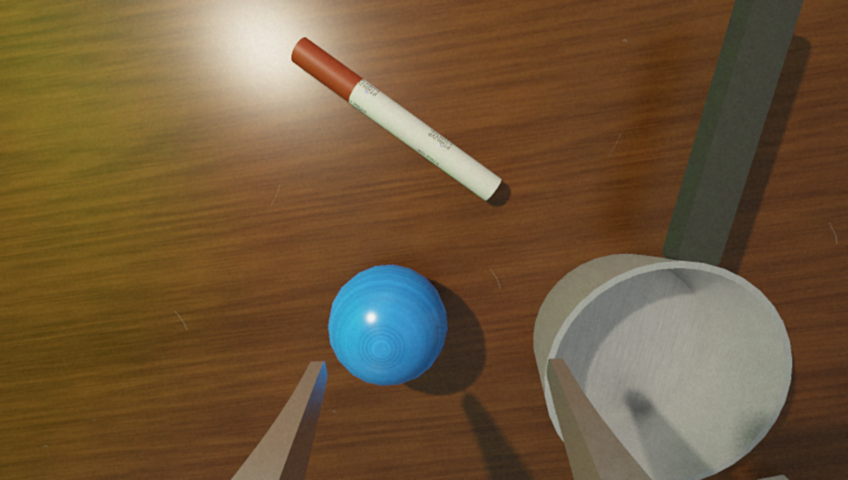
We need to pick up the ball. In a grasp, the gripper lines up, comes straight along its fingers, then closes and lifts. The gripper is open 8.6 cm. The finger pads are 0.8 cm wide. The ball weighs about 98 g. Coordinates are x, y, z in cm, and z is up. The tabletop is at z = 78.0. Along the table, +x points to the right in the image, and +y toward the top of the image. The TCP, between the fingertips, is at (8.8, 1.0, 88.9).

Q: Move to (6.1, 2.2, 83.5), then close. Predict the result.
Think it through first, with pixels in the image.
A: Open fingertips: (300, 294) and (465, 291)
Their height above the table: 5.5 cm
Way in: clear.
The fingers overlap it by 1.0 cm from their tips.
They meet a corner or a slope.
That's too steep for friction to hold.
Answer: It slips out as the fingers close.
